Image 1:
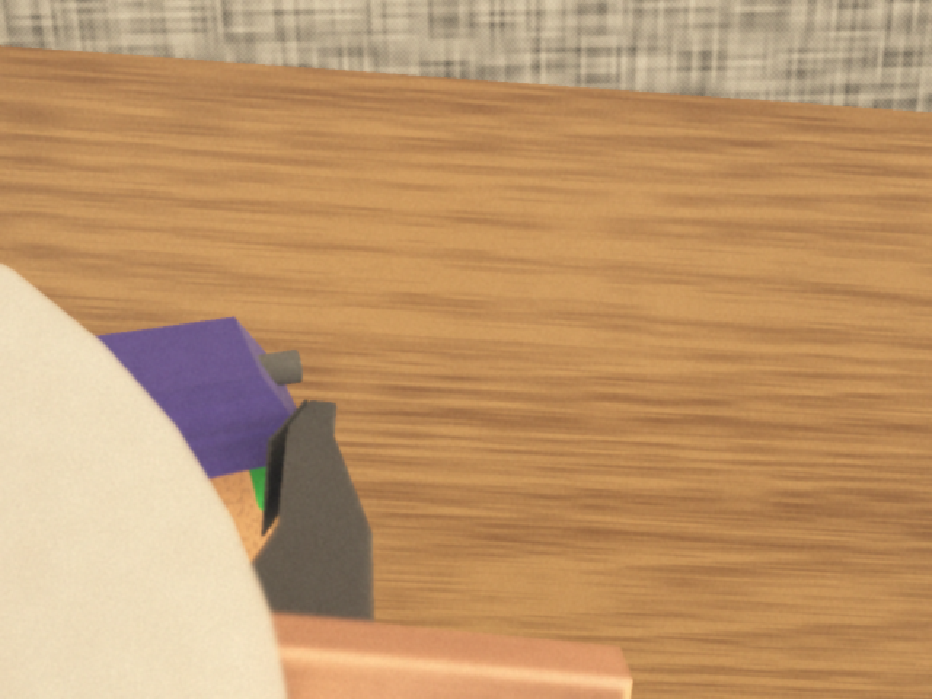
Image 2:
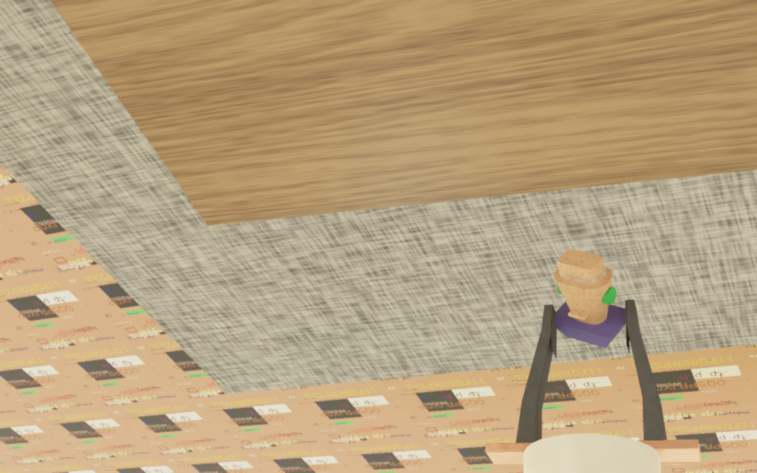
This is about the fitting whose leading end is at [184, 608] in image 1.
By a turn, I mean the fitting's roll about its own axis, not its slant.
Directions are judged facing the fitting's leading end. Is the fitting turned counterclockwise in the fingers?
no
